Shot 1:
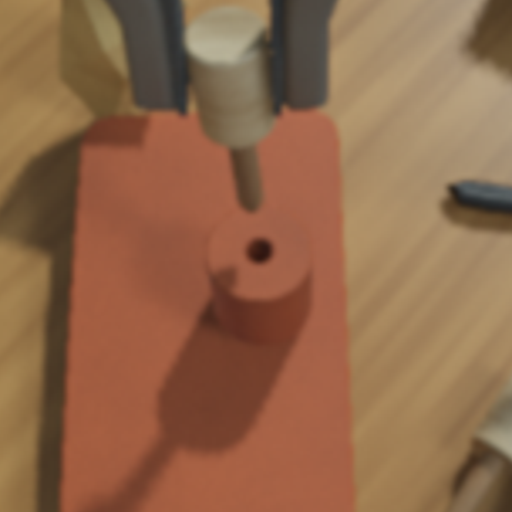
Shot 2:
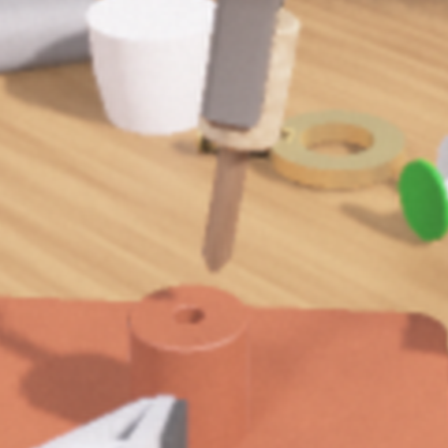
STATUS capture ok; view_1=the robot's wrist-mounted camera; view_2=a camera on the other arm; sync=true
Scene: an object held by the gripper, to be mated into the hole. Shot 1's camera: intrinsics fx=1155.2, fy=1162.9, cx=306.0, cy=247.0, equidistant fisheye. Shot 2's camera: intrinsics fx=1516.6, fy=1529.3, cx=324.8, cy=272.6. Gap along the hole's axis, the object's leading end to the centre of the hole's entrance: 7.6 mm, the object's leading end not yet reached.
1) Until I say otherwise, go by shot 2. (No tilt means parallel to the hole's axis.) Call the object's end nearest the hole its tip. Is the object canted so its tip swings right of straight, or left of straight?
Left
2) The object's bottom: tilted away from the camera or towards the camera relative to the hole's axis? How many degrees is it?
Towards, 2°
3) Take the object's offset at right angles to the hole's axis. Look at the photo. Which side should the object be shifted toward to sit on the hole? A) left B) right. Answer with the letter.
A
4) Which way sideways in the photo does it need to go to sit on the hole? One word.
left
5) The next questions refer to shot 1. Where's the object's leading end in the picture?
(252, 209)
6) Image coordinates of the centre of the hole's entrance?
(259, 250)
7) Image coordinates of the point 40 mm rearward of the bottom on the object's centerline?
(225, 37)
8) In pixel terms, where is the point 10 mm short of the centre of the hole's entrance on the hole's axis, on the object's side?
(256, 224)
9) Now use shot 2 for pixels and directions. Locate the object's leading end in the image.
(213, 270)
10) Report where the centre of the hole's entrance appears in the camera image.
(188, 314)
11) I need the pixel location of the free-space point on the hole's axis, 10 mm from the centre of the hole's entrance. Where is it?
(186, 258)
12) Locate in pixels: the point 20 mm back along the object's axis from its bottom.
(234, 150)
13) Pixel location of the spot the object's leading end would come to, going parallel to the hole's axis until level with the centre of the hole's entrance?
(214, 313)
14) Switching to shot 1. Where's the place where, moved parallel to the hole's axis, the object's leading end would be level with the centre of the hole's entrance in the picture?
(254, 230)
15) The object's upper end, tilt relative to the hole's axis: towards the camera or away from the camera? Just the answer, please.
Away
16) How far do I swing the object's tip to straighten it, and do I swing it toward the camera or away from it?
10°, away from the camera
